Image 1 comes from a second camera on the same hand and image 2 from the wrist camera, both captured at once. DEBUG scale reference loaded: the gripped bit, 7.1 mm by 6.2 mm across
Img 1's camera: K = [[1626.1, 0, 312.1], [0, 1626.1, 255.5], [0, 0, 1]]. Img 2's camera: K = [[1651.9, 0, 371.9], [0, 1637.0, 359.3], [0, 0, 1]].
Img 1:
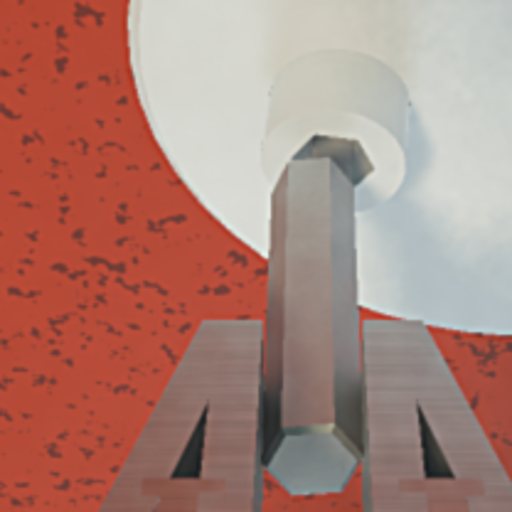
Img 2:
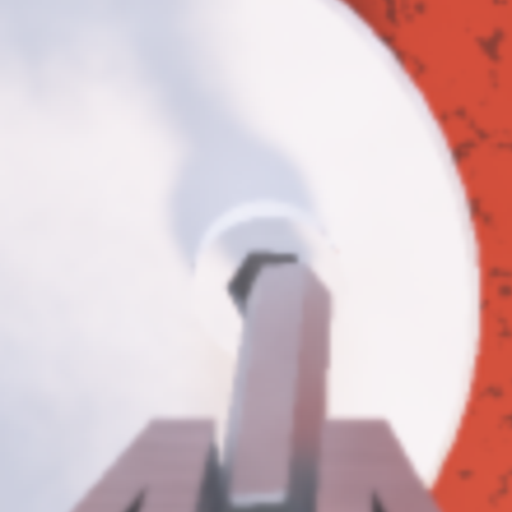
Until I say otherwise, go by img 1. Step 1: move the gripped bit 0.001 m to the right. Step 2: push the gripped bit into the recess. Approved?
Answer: Not yet. Tilt the gripped bit's back end 4° to the left and 14° further from the camera, pivoting on its leading end. Roll it 12° clockwise, as seen from its back end. Then make that move, and guide it straight in.
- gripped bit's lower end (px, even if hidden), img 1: (312, 187)
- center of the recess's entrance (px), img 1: (332, 163)
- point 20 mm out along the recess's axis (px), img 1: (312, 340)
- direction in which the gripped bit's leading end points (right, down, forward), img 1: [0.00, -0.56, 0.83]
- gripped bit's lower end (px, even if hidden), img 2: (289, 295)
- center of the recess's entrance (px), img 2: (269, 290)
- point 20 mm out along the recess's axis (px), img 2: (278, 346)
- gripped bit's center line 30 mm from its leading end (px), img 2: (269, 491)
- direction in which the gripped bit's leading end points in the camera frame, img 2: [0.00, -0.46, 0.89]
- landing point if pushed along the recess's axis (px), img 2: (288, 288)
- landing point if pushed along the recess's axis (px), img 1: (315, 163)
